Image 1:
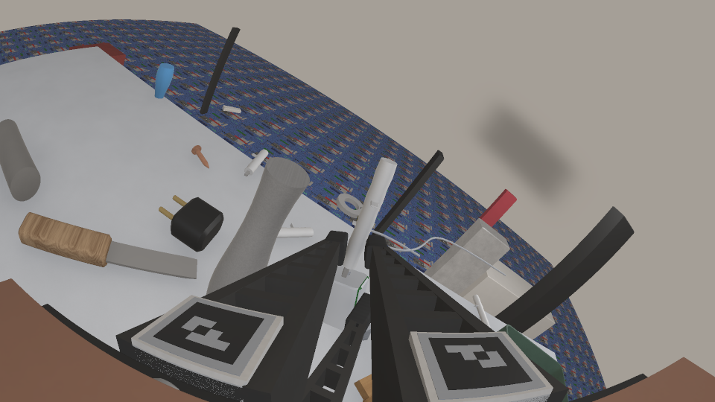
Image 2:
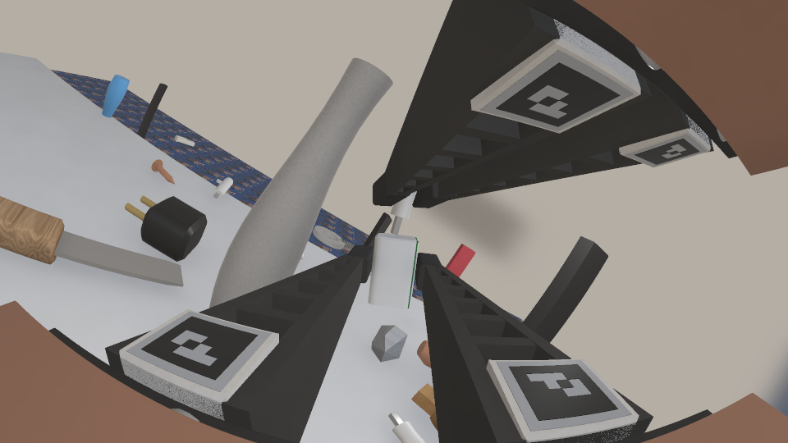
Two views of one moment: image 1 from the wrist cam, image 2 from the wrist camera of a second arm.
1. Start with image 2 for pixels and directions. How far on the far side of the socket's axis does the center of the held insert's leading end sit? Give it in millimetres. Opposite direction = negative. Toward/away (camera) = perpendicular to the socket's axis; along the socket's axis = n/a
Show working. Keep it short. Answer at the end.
Image 2: tip at (393, 233), socket at (393, 235)
Image 1: tip at (343, 275), socket at (347, 272)
Let g be the gap along the axis, d the offset away from image 2's camera, and s the offset to the right in image 2
s ≈ 0.0 mm
In image 2 it looks 0.7 mm out along the axis: 0.99 g + 0.11 d = 0.7
In image 1 it looks -1.7 mm out along the axis: 0.84 g + 0.52 d - 0.16 s = -1.7
Solving: g = 1.3 mm, d = -5.4 mm
So: -5.4
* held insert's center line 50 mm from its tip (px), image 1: (377, 191)
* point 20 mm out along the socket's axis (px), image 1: (353, 241)
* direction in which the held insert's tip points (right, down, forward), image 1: [-0.33, 0.88, 0.33]
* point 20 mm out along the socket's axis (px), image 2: (398, 193)
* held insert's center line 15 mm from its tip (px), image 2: (403, 202)
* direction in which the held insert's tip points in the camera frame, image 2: [-0.29, 0.96, 0.04]
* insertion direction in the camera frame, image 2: [-0.12, 0.99, 0.07]
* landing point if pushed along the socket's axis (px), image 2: (393, 236)
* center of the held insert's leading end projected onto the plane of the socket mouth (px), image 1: (343, 277)

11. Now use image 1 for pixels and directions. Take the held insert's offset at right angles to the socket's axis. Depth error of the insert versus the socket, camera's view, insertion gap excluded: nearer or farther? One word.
nearer

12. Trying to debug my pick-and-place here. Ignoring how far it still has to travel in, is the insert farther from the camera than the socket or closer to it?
Closer
